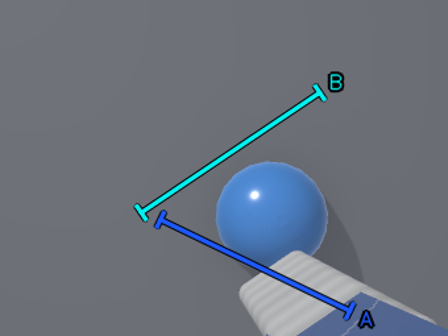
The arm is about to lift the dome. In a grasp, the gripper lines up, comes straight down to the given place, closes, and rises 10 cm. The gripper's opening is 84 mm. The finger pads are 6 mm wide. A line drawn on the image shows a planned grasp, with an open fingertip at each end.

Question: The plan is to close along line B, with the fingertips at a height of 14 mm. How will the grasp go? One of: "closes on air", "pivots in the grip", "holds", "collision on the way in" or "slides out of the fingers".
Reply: closes on air
